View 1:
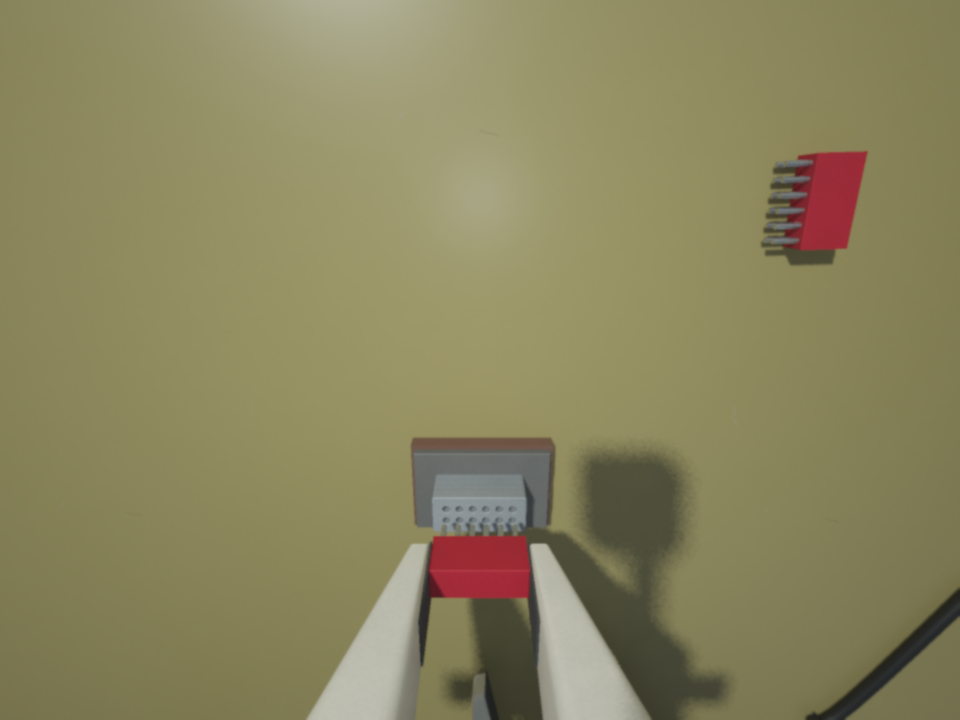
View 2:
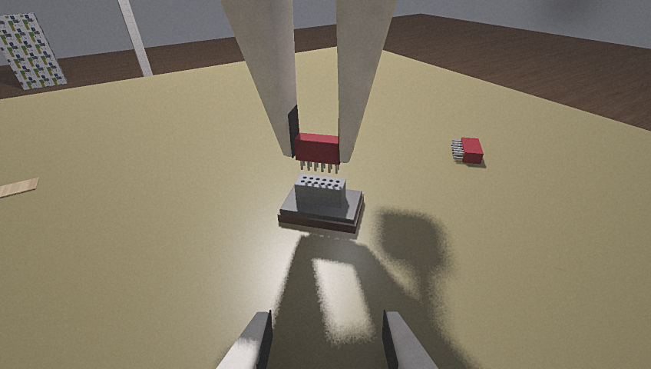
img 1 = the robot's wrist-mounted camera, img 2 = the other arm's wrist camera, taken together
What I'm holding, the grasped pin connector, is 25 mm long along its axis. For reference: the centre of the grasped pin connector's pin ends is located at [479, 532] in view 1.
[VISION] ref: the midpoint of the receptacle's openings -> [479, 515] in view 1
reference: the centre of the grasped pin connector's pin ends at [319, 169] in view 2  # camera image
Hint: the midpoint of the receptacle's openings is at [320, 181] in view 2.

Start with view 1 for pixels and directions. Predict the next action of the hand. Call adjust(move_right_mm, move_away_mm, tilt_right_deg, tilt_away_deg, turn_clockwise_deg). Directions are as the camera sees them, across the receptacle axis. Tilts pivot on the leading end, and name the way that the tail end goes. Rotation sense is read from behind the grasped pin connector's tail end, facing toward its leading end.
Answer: adjust(0.0, 0.4, 0, 0, 0)
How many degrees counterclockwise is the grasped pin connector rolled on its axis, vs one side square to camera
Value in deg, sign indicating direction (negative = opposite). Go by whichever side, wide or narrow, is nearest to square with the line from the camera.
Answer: +0.1
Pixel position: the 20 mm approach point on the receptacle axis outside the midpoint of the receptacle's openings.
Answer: [479, 551]
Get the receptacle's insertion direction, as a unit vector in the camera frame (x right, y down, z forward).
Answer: [0.00, -0.32, 0.95]
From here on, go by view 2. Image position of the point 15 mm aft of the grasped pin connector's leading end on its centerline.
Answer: [319, 150]
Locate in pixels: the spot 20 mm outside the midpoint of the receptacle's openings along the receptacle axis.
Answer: [319, 157]
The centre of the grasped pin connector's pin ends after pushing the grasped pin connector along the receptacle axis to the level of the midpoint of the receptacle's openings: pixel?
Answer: [320, 181]
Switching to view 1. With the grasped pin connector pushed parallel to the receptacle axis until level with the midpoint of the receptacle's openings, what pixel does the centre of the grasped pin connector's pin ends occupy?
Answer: [479, 514]
